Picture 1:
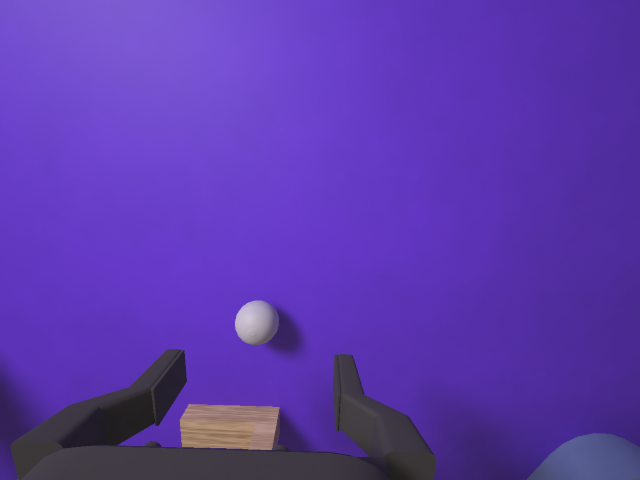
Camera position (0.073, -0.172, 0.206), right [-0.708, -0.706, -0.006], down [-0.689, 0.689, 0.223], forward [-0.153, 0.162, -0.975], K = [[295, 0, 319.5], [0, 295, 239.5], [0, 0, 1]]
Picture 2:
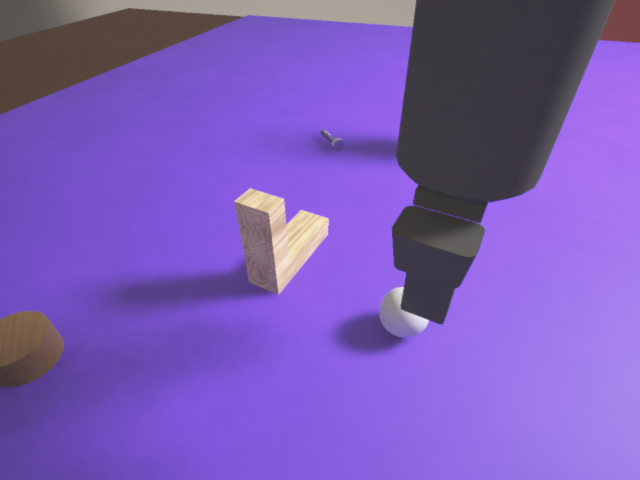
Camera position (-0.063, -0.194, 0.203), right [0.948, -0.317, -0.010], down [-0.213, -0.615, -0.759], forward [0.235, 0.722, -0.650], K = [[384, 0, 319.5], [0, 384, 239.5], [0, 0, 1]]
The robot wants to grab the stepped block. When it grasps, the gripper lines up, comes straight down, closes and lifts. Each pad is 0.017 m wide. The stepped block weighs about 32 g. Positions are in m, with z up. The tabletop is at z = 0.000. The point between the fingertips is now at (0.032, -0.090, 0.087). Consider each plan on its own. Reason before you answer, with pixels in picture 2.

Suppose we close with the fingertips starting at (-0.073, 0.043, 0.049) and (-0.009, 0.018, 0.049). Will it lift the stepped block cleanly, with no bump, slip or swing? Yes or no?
Open fingertips: (202, 202) and (298, 205)
Their height above the table: 0.049 m
Way in: clear.
Between the pads: nothing. They close 0.006 m to the side of it.
Answer: No

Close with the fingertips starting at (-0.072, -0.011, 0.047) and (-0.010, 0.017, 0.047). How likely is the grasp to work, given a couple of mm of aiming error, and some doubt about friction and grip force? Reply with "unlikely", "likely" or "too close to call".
Open fingertips: (212, 253) and (298, 207)
Their height above the table: 0.047 m
Way in: clear.
The fingers overlap it by 0.024 m from their tips.
Width at the pads: 0.021 m
Once gripped, the pads press on it head-on.
Weight: about 32 g
Center of mass: (280, 243), 0.018 m horizontally from the middle of where it's gripped
The pads can hold that.
Answer: likely
